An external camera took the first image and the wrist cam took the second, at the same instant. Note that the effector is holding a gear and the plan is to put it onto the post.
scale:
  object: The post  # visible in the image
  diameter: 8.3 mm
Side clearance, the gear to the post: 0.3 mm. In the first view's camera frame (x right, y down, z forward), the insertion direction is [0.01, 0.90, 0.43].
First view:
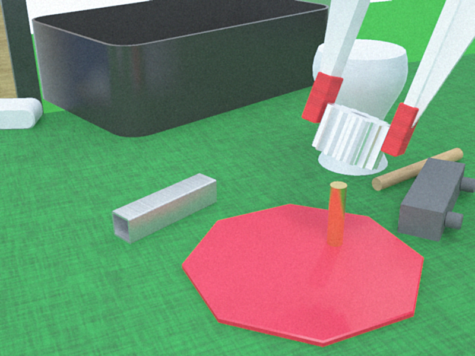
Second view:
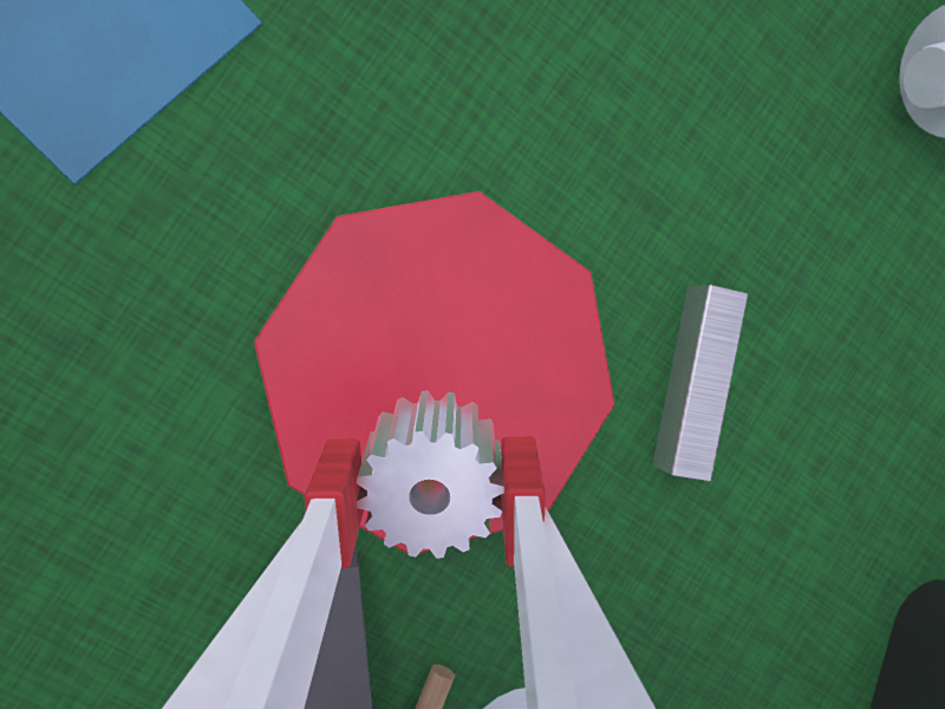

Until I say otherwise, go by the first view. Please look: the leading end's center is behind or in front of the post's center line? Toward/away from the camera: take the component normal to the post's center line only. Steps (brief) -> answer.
The first view: leading end at (344, 156), post at (338, 185)
The second view: leading end at (434, 450), post at (443, 470)
Let g be the gap along the axis, d the offset away from the first view's camera, and s the offset to the right in the first view
s ≈ 1.7 mm
In the first view it looks 13.6 mm out along the axis: 0.9 g + 0.44 d = 13.6
In the second view it looks -5.1 mm out along the axis: 0.28 g + 0.93 d - 0.23 s = -5.1
Solving: g = 20.6 mm, d = -11.3 mm
So: in front

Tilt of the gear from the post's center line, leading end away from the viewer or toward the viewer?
toward

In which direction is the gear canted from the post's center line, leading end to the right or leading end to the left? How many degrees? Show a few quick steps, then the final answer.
Leading end at (344, 156)
20 mm back along its center line: (360, 115)
If it were straight, that would be at (347, 115)
The difference has a component of 13.4 px to the right
At about 2.25 px/mm, that's 13.4 / 2.25 = 6.0 mm
Its back end leans asin(6.0 / 20) = 17° that way, so its leading end points to the left
So: left, 17°

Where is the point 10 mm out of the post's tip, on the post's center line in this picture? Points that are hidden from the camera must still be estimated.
(339, 166)

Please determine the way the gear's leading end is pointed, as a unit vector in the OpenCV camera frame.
[-0.32, 0.91, 0.26]

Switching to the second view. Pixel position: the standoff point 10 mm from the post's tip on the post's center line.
(450, 478)

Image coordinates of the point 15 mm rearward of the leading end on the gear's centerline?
(431, 484)

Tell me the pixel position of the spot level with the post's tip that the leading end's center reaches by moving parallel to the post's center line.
(422, 435)

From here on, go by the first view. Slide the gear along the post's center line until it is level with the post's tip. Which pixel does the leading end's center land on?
(341, 195)
